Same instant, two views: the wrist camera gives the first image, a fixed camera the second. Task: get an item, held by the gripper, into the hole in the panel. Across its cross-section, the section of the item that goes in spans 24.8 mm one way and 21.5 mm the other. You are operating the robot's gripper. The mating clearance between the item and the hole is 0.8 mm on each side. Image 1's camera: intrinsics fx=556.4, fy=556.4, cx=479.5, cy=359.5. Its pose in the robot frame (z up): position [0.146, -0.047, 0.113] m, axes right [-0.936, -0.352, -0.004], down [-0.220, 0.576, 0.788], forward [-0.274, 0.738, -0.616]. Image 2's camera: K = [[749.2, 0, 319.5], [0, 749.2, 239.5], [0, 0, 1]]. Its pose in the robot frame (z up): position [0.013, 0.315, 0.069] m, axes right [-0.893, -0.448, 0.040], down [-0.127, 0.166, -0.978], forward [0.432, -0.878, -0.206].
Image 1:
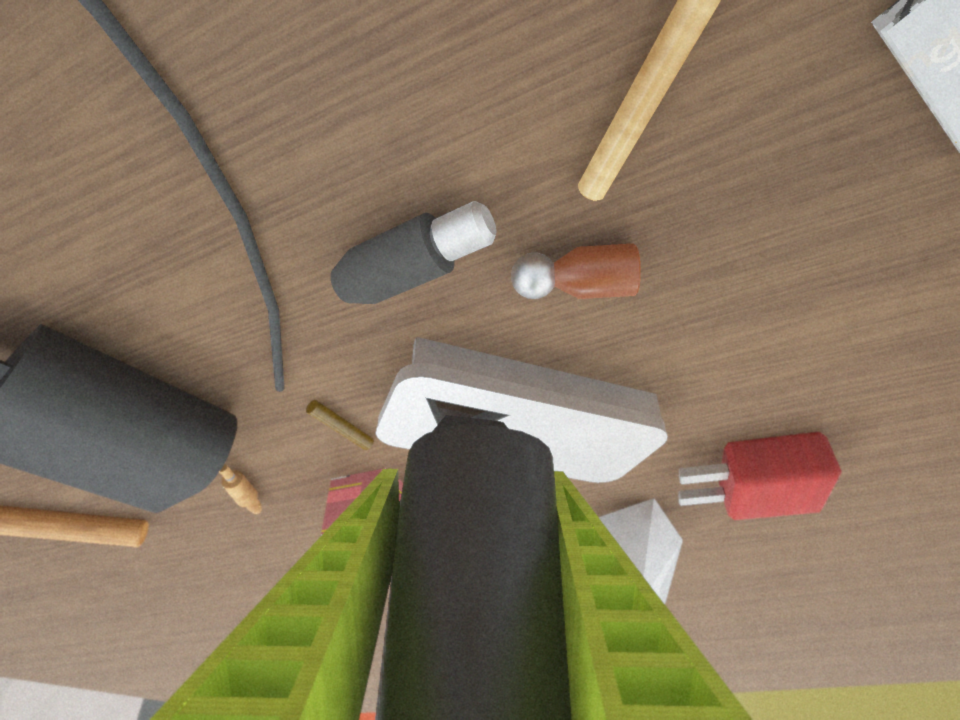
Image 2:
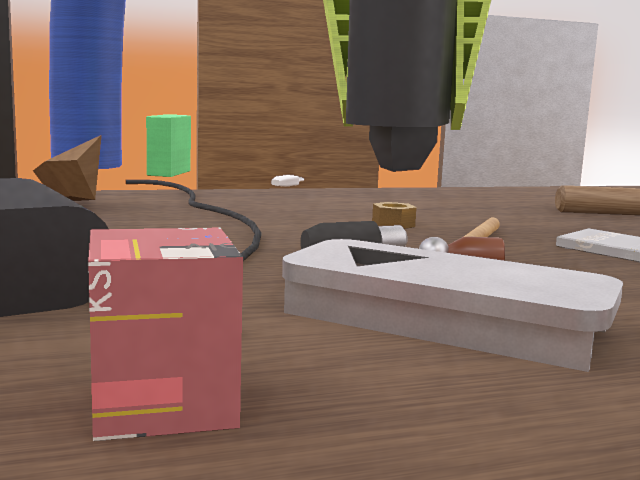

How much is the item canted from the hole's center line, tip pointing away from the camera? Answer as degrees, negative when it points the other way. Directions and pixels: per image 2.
0

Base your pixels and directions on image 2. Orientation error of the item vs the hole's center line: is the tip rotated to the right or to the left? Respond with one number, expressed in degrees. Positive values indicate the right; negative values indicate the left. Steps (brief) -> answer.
Tip at (397, 169)
50 mm back along its center line: (404, 22)
If it were straight, that would be at (406, 22)
The difference has a component of 2.1 px to the left
At about 2.96 px/mm, that's 2.1 / 2.96 = 0.7 mm
Its tail end leans asin(0.7 / 50) = 1° that way, so its tip points to the right
=> 1

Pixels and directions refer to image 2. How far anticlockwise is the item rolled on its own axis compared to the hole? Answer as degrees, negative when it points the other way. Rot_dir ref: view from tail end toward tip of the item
10

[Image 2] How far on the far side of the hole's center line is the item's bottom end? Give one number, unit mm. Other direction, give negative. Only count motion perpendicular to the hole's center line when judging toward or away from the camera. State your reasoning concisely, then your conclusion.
Image 2: tip at (397, 169), hole at (378, 256)
Image 1: tip at (472, 426), hole at (460, 419)
Let g be the gap along the axis, d the offset away from image 2's camera, and s the offset to the right in image 2
s ≈ 4.8 mm
In image 2 it looks 30.9 mm out along the axis: 0.97 g + 0.22 d = 30.9
In image 1 it looks 1.8 mm out along the axis: 0.85 g - 0.53 d - 0.03 s = 1.8
Solving: g = 24.0 mm, d = 34.8 mm
=> 34.8
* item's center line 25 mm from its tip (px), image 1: (468, 522)
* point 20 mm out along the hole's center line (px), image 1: (458, 475)
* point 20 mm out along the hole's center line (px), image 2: (381, 193)
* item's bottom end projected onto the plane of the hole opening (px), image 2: (393, 235)
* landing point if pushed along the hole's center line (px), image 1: (473, 353)
